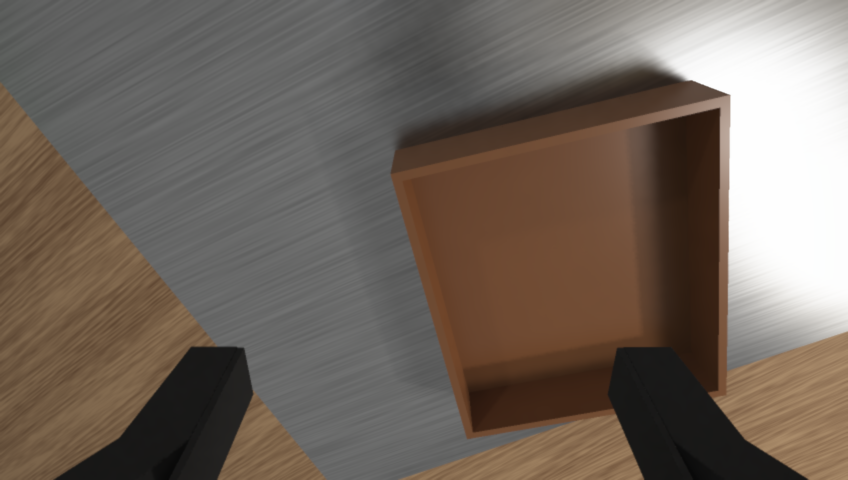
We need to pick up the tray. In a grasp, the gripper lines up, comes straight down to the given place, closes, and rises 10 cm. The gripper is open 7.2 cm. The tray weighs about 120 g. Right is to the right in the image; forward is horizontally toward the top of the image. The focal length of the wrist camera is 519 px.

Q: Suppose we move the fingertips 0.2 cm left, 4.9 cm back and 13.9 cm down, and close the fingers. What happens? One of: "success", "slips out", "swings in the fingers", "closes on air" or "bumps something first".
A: success

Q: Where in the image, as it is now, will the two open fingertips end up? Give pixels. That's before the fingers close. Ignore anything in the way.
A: (350, 256) and (500, 256)

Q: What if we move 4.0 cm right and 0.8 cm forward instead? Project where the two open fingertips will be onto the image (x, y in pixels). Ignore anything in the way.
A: (451, 340) and (828, 340)

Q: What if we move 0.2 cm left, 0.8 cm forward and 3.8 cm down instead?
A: (284, 248) and (562, 247)

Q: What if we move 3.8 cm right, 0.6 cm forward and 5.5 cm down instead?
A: (436, 227) and (688, 226)

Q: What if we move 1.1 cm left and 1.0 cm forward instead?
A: (183, 327) and (562, 327)
